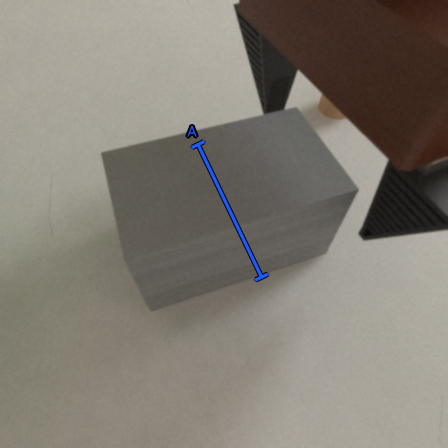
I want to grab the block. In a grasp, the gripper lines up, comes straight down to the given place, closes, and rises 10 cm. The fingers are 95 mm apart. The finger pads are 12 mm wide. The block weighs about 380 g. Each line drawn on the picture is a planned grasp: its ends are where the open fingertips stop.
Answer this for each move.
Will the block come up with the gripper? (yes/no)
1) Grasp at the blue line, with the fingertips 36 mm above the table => yes
